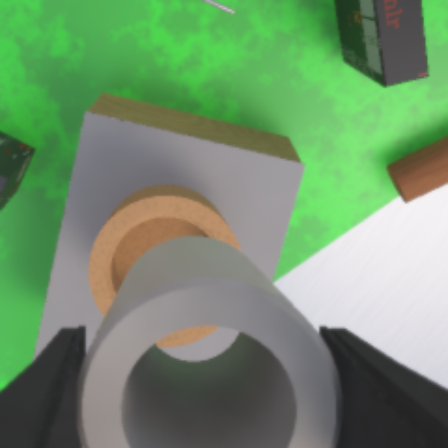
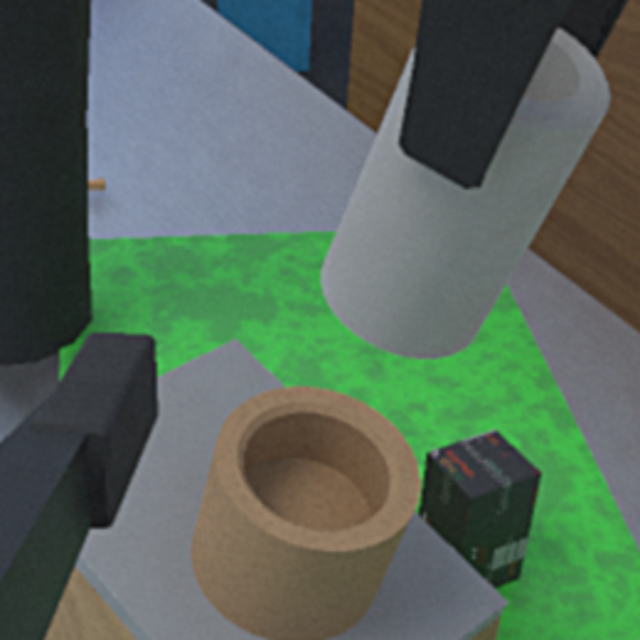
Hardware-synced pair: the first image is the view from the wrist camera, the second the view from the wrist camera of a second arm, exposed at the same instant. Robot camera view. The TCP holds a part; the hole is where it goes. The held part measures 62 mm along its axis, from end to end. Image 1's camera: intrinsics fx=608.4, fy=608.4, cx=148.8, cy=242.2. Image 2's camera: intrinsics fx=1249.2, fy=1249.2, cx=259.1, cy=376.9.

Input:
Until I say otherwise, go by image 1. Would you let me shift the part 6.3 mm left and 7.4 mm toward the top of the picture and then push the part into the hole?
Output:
Not yet. That move goes the wrong way. Tilt the part's back end 4.8 deg toward the bottom of the picture, pivoting on its leading end. Move the part 6.3 mm left and 7.4 mm toward the bottom of the picture. Then guide it straight in.
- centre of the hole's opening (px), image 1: (166, 273)
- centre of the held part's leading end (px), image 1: (193, 312)
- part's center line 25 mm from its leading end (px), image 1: (197, 340)
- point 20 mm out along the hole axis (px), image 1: (166, 287)
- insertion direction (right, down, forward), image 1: [0.03, -0.18, 0.98]
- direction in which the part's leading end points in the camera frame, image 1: [0.04, -0.10, 0.99]
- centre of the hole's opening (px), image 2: (318, 464)
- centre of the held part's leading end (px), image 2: (401, 295)
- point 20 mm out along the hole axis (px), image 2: (336, 414)
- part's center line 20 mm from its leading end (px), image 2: (434, 228)
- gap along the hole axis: 70.6 mm
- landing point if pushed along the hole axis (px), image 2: (328, 493)
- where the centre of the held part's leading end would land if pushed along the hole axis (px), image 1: (184, 252)
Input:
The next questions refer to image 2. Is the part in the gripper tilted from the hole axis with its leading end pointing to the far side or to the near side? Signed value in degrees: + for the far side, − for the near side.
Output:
0.7
